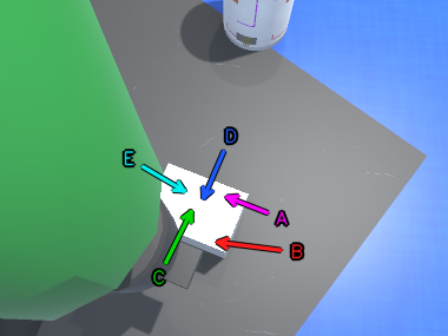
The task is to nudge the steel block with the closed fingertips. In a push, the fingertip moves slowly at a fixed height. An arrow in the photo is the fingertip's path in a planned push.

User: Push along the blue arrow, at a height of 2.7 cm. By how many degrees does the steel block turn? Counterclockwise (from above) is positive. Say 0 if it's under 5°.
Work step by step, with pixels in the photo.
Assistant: The push goes from [223, 151] to [203, 197].
In the photo, it goes mostly down.
The center of mass is at [198, 213].
The push's line passes through the center of mass.
Pushing down, through the center of mass, slides it with almost no turn.
Answer: 0
